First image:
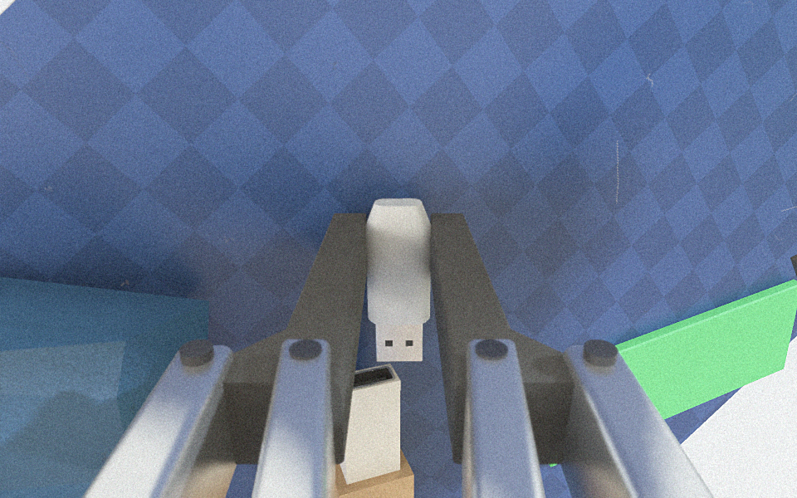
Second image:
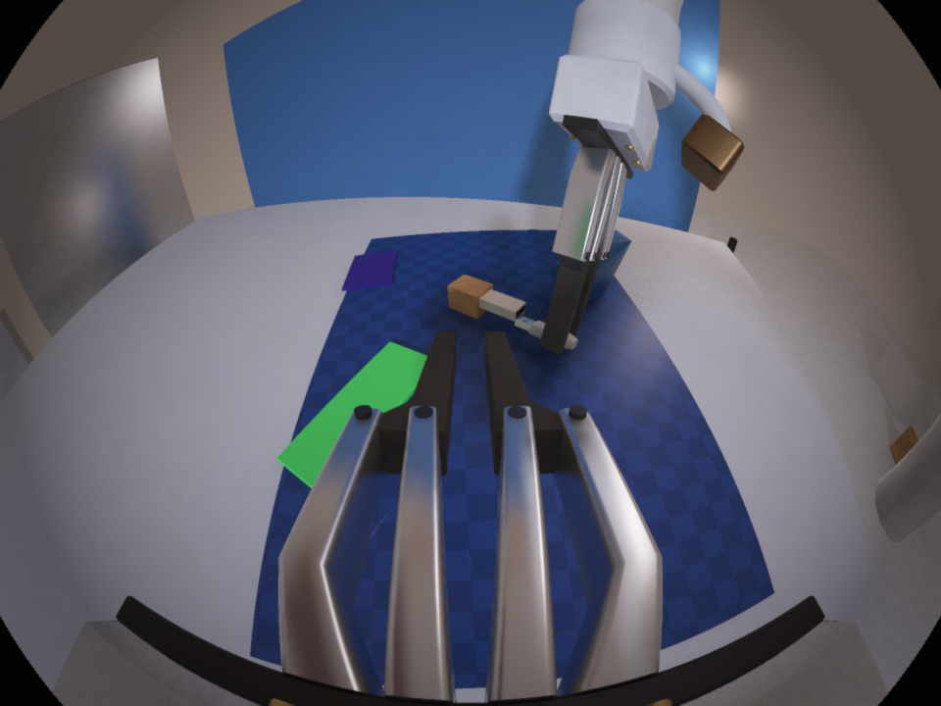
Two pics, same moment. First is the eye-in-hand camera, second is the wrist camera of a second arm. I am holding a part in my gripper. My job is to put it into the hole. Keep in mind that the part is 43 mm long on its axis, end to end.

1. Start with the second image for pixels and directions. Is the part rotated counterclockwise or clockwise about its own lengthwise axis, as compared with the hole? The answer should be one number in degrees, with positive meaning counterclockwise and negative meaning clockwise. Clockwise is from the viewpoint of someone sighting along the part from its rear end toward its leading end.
-20

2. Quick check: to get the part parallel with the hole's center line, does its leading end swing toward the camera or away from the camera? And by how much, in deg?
Away, 1 degree

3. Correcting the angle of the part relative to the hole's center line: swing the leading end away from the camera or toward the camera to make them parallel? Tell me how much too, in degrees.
Away, 1 degree

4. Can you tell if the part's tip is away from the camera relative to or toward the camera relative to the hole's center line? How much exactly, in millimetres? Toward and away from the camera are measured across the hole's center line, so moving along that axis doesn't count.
Toward, 7 mm

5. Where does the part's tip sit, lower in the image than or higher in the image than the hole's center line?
Lower

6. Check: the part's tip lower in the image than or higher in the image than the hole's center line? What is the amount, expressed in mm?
Lower, 6 mm
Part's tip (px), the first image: [399, 357]
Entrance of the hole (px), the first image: [367, 377]
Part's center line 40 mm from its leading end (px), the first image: [398, 214]
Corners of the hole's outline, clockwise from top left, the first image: [341, 377], [387, 367], [393, 378], [346, 388]
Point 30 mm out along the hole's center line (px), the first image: [364, 274]
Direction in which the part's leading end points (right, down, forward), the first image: [0.01, 0.92, 0.39]
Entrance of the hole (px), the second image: [520, 311]
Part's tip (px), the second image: [518, 320]
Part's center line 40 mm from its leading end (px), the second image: [570, 342]
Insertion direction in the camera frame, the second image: [-0.80, -0.39, 0.45]
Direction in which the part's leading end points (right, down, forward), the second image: [-0.81, -0.39, 0.44]
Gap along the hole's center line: 4 mm
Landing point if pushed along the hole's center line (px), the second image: [513, 318]
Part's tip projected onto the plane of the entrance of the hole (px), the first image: [399, 369]

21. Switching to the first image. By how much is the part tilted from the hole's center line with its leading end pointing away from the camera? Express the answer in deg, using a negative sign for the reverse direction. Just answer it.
0
